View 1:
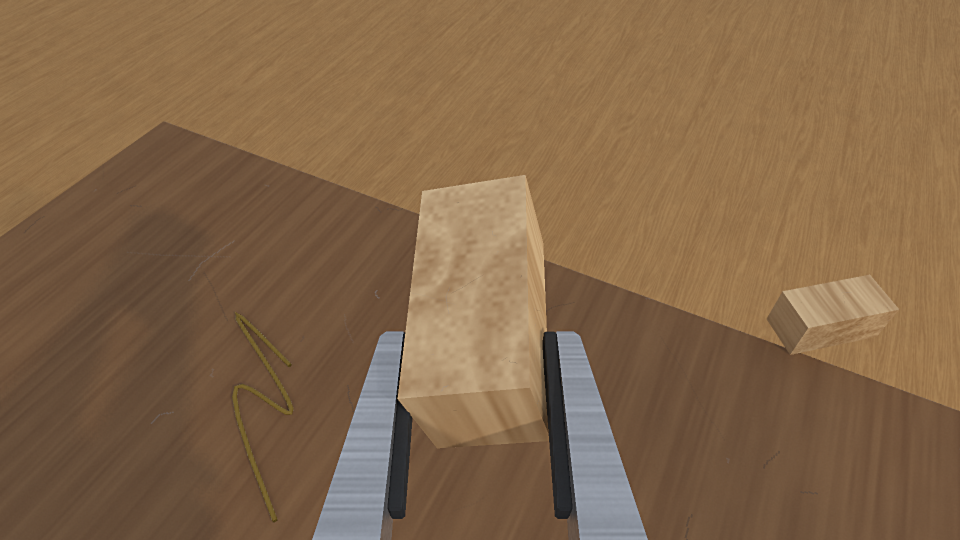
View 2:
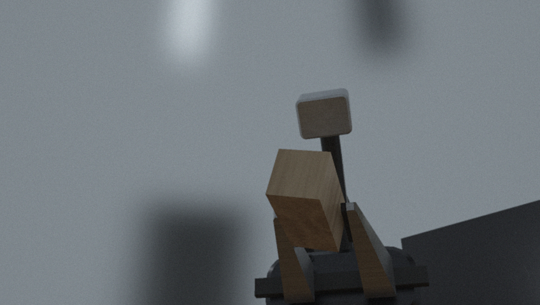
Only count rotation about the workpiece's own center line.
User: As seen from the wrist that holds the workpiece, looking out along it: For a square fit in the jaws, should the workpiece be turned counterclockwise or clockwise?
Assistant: clockwise
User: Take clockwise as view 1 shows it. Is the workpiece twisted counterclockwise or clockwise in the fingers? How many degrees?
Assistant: counterclockwise, 14°
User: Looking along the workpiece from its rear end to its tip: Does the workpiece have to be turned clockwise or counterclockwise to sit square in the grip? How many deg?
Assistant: clockwise, 14°
